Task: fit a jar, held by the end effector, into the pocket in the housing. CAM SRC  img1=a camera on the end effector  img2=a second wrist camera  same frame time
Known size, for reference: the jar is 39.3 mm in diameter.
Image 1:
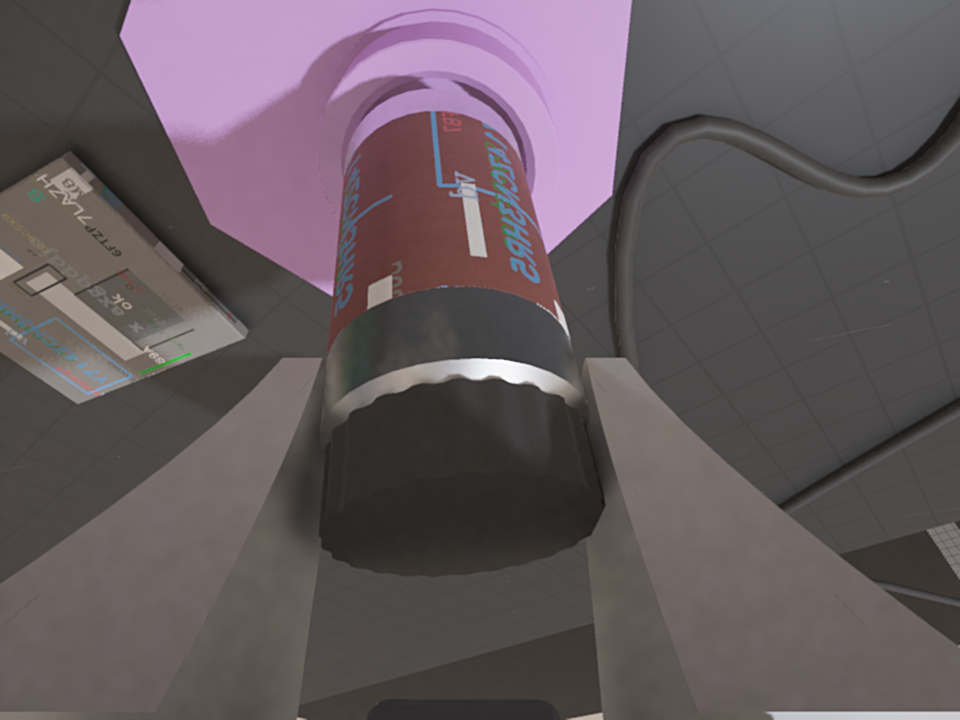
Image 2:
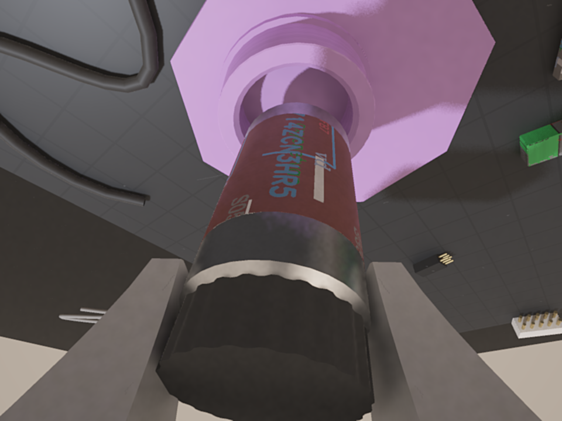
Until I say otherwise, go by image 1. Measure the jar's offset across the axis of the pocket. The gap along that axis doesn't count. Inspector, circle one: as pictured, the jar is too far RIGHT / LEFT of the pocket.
Left

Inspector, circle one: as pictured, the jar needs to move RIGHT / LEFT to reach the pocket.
Right

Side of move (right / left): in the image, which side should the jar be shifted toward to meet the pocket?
Right

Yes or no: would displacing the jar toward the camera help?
No

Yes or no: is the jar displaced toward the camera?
Yes

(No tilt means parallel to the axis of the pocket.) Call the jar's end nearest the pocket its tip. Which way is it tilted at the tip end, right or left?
left

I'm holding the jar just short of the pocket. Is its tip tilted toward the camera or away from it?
Toward the camera.

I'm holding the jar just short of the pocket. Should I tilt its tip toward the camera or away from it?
Away from the camera.
